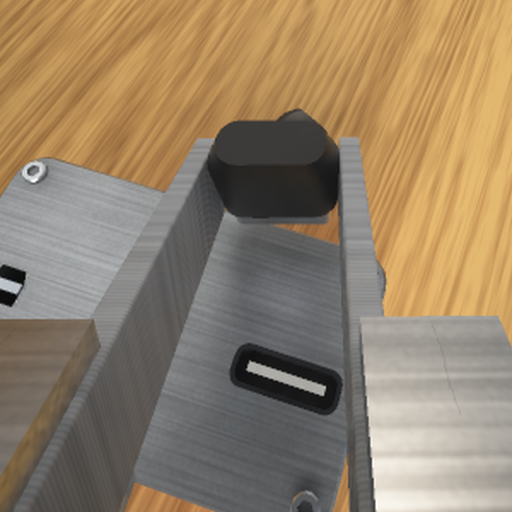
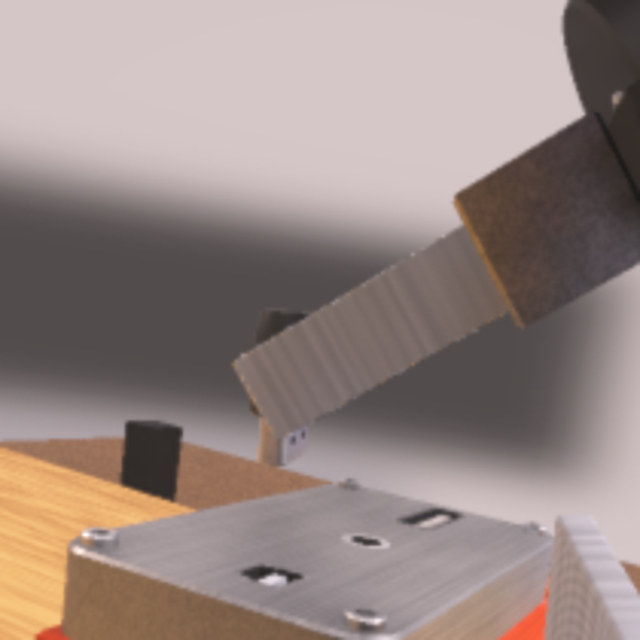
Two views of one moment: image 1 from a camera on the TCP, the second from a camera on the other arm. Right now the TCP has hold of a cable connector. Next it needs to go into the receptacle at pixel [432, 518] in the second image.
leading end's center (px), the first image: [284, 211]
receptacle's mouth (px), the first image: [285, 378]
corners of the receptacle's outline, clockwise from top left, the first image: [243, 346], [339, 378], [331, 412], [231, 378]
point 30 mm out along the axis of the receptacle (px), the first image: [278, 374]
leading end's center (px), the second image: [283, 457]
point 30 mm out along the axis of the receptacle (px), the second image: [455, 383]
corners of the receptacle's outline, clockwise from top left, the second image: [398, 521], [436, 508], [463, 515], [427, 528]
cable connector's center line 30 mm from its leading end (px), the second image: [291, 320]
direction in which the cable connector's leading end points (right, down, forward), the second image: [-0.08, 0.97, 0.24]
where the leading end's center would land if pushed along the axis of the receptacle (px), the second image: [278, 491]
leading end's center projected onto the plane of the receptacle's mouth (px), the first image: [286, 222]
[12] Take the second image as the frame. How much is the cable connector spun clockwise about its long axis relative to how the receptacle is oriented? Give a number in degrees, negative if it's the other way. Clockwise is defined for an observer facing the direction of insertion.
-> -17
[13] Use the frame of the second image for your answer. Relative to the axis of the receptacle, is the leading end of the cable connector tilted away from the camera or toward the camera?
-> away
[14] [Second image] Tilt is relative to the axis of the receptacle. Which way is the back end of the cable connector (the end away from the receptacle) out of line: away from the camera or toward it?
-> Toward it
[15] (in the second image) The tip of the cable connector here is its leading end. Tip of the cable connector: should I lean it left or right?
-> Left.
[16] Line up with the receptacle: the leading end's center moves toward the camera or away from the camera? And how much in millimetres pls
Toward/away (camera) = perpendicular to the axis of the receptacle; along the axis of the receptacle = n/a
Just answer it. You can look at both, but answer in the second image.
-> toward, 3.6 mm
